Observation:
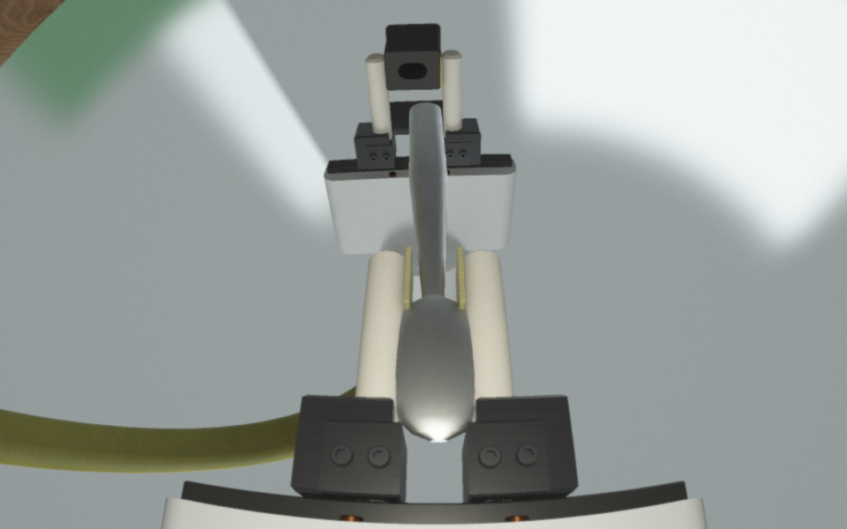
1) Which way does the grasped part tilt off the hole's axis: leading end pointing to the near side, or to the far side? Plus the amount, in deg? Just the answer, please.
far side, 1°
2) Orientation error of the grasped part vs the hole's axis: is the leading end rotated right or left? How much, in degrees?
left, 1°
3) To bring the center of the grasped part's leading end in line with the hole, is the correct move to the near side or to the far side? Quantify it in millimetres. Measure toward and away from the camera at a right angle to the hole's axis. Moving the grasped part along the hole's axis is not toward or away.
far side, 3.4 mm
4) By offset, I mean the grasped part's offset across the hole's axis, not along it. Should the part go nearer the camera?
No
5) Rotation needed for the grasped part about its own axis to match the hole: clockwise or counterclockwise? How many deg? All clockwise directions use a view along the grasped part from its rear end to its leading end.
0°
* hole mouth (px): (412, 71)
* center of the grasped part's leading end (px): (425, 107)
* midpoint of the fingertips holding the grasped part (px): (434, 263)
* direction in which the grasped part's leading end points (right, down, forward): [-0.02, -0.76, 0.65]
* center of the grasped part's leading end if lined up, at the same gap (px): (411, 113)
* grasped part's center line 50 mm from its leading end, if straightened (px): (426, 178)
